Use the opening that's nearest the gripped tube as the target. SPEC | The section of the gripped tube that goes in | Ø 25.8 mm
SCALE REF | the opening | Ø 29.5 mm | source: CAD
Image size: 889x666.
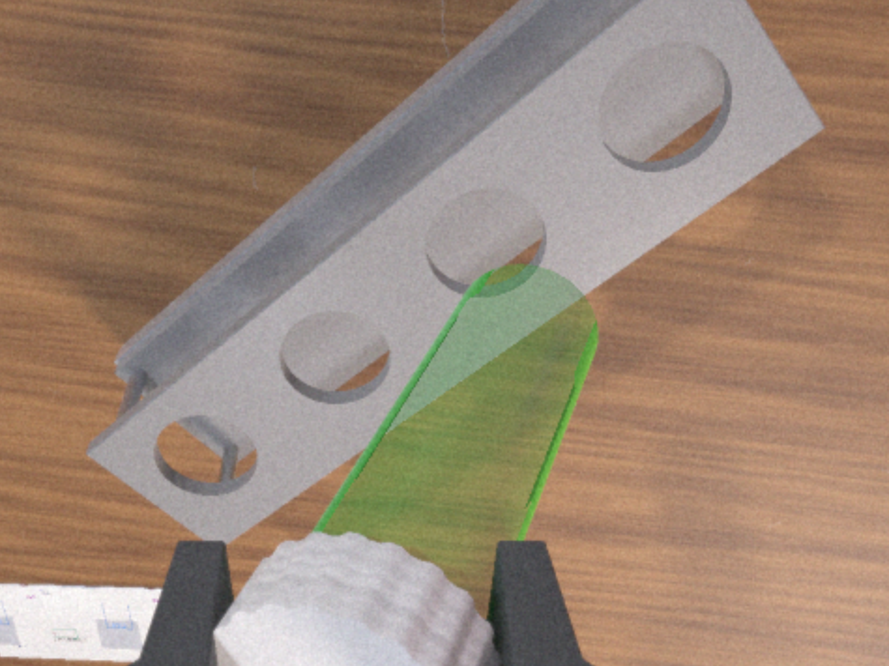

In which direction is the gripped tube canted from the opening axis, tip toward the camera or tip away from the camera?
away

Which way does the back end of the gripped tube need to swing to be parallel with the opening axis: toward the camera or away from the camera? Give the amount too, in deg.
away, 8°

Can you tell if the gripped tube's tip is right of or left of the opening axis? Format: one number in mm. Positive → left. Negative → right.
-4.7

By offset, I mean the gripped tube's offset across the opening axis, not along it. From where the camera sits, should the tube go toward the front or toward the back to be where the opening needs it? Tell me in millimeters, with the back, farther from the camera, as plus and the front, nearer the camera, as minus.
+16.3 mm
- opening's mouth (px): [485, 244]
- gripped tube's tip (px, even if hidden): [527, 327]
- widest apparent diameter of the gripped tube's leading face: 128 px
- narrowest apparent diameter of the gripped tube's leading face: 110 px
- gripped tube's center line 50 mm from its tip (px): [445, 490]
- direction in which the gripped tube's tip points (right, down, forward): [0.36, -0.55, 0.76]
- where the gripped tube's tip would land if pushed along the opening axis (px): [492, 178]
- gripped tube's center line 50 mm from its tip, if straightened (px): [571, 513]
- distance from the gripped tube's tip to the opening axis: 17.0 mm
